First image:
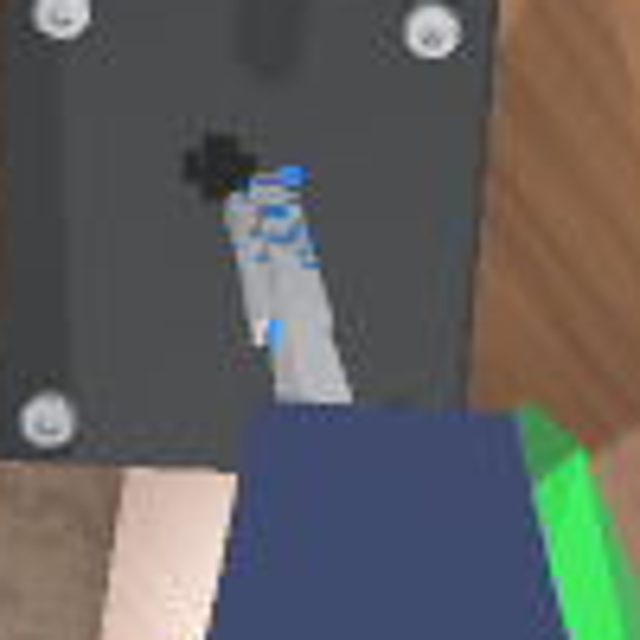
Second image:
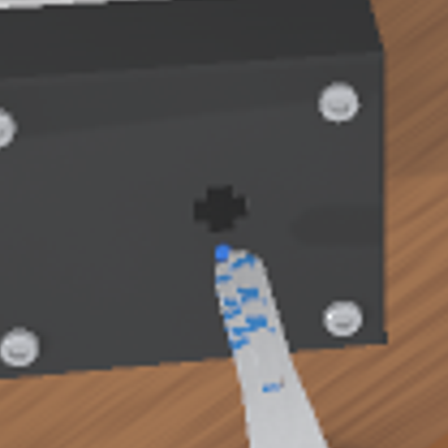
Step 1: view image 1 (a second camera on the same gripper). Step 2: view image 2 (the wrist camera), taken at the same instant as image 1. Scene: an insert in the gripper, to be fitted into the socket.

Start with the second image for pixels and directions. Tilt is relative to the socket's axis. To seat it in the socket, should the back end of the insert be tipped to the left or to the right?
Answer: left
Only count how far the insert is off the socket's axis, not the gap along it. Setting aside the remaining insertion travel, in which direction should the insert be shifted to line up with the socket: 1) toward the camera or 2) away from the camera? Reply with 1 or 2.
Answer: 1
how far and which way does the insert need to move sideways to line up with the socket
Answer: 1 mm left
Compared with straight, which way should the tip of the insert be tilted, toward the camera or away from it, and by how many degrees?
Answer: Away from the camera, 9°
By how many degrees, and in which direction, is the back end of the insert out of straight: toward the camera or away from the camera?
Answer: 9°, away from the camera
